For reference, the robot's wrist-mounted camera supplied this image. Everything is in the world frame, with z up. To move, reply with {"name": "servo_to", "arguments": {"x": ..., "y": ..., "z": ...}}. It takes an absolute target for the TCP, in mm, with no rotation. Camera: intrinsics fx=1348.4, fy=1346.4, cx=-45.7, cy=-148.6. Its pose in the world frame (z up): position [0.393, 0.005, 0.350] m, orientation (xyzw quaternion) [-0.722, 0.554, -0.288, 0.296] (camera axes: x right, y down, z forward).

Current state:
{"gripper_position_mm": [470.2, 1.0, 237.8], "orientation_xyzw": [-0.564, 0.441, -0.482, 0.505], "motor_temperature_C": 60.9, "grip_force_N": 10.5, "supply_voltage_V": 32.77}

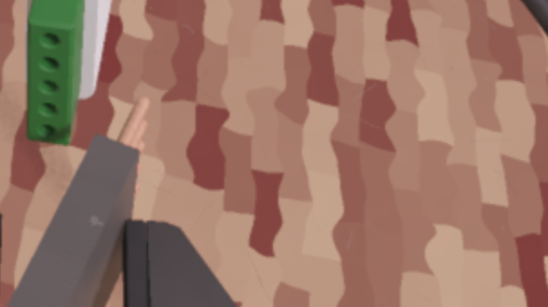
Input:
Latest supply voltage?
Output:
32.77 V
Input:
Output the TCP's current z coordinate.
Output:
237.8
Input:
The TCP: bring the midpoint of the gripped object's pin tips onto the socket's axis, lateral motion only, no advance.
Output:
{"name": "servo_to", "arguments": {"x": 470.2, "y": 11.1, "z": 242.8}}
